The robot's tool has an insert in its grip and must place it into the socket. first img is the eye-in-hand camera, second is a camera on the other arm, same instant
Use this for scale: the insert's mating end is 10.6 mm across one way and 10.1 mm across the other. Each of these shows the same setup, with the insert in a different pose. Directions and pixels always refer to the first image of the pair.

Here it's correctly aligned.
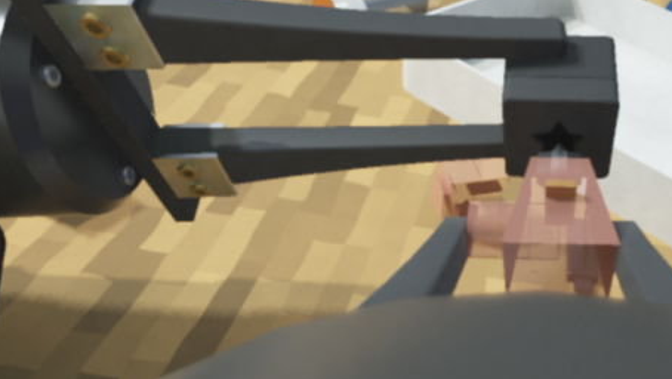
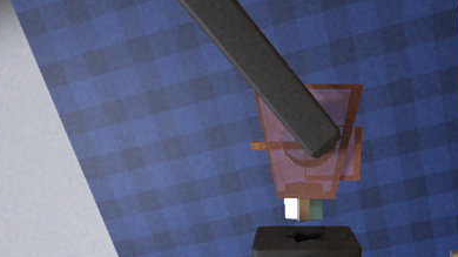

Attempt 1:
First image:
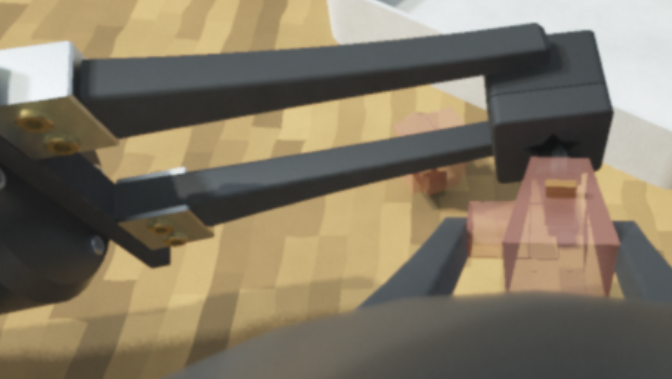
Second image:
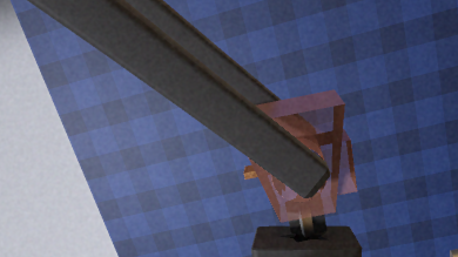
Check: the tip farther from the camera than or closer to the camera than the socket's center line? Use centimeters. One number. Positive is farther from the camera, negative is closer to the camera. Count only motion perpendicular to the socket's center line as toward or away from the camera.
0.2
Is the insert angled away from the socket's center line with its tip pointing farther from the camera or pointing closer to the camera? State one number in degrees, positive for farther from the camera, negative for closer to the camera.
12
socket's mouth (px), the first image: (552, 150)
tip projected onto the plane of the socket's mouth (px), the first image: (557, 153)

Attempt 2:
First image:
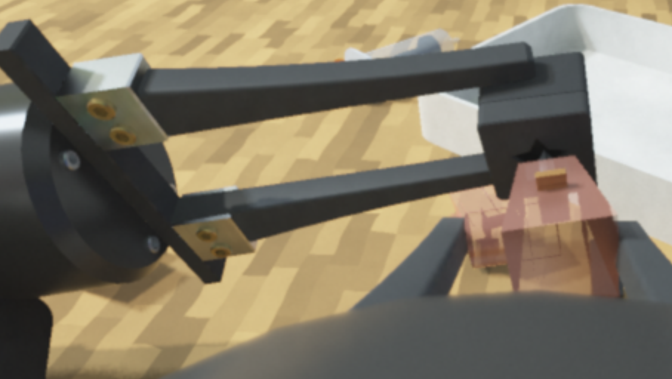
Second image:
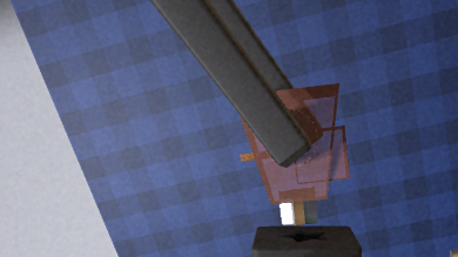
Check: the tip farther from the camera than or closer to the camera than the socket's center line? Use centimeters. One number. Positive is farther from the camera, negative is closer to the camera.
-0.1
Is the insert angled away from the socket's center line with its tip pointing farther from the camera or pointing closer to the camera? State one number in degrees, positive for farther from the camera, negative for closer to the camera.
7
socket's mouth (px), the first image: (540, 160)
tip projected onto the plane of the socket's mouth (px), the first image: (545, 157)
